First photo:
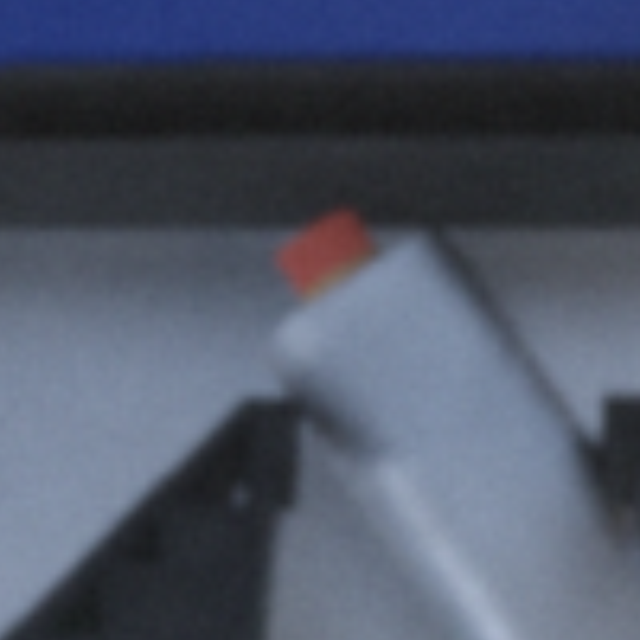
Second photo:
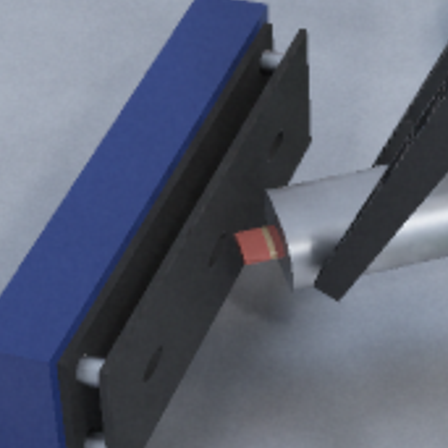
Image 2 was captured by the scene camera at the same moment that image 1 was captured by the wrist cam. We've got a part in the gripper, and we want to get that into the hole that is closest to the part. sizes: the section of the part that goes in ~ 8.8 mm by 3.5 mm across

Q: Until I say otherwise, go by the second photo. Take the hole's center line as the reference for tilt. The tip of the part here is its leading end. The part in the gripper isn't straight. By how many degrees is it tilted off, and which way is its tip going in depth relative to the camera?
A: 25°, tip toward the camera
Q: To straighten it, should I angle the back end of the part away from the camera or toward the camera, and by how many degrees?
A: Toward the camera, 25 degrees
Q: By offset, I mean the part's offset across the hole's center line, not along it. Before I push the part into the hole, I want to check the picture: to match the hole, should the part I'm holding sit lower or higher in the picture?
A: lower
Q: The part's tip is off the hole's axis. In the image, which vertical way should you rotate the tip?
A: Up
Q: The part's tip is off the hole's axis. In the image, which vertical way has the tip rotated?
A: Down
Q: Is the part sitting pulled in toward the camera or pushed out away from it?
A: Pushed out away from the camera, 1.5 mm.
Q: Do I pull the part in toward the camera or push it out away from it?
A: Pull it in toward the camera, 1.5 mm.
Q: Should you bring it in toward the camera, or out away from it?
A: In toward the camera
